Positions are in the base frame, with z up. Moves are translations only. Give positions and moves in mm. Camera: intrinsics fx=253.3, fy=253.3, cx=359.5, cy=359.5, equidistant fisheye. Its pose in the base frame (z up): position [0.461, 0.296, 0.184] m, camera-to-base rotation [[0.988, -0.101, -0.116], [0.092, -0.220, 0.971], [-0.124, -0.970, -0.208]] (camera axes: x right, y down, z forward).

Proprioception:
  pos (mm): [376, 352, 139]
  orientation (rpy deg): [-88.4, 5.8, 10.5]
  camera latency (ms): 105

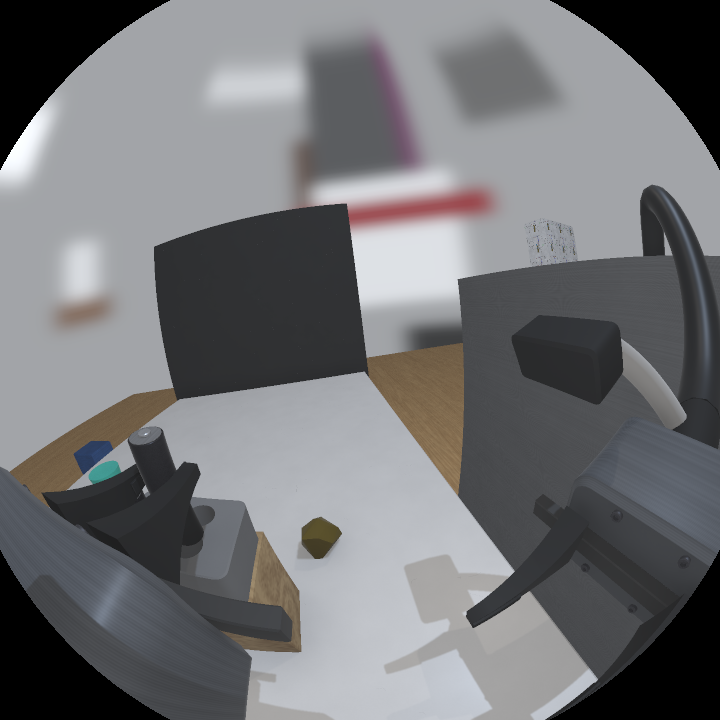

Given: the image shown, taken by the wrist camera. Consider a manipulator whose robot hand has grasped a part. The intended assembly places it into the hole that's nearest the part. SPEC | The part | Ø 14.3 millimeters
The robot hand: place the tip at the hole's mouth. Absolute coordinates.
[377, 347, 137]
